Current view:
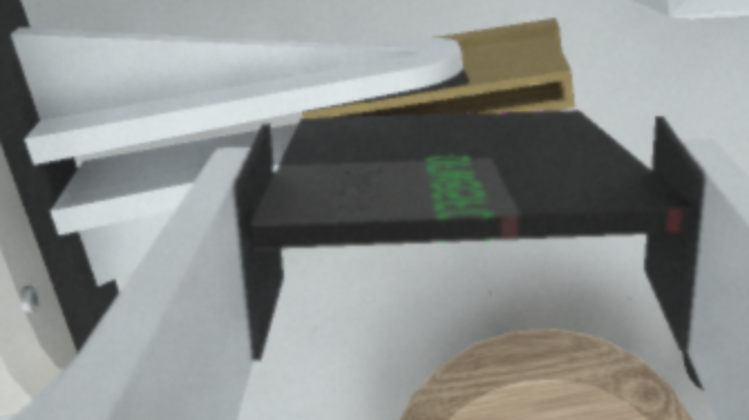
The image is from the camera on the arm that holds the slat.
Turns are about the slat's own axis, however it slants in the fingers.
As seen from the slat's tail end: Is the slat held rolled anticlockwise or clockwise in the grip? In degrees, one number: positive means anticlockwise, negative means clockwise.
0
